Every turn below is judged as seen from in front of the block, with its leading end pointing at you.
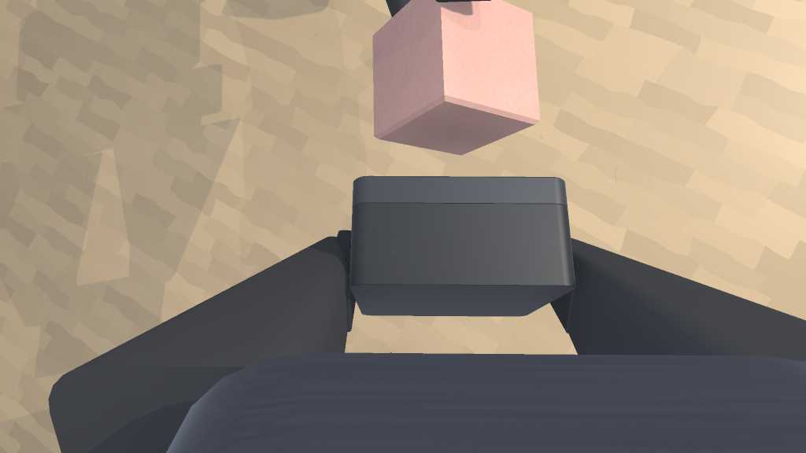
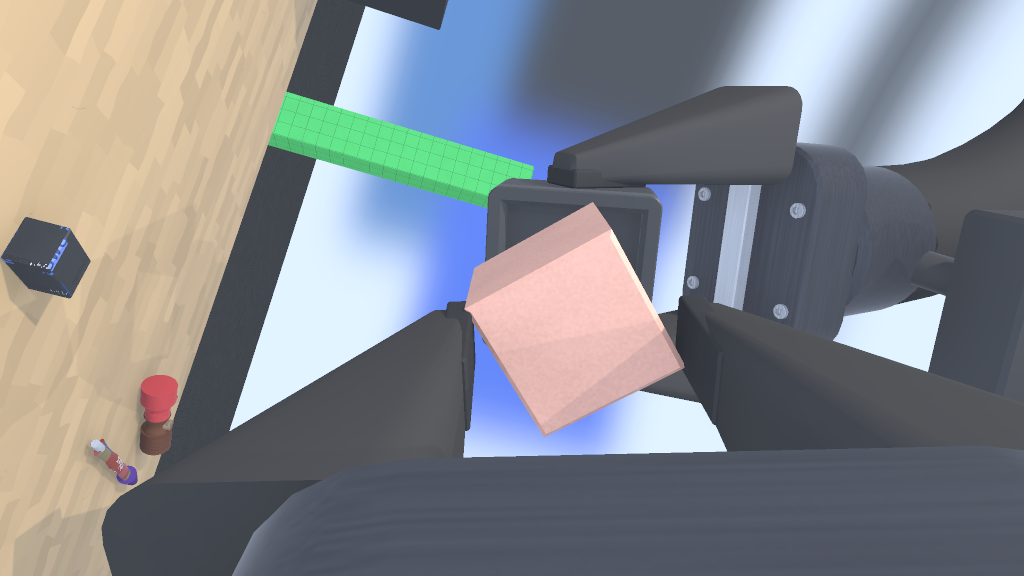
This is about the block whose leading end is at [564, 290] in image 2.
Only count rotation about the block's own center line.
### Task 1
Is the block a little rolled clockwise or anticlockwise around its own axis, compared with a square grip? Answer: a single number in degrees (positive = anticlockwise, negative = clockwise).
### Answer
-28

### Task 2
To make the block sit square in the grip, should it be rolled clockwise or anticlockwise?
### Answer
anticlockwise

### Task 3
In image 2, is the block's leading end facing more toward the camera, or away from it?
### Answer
away
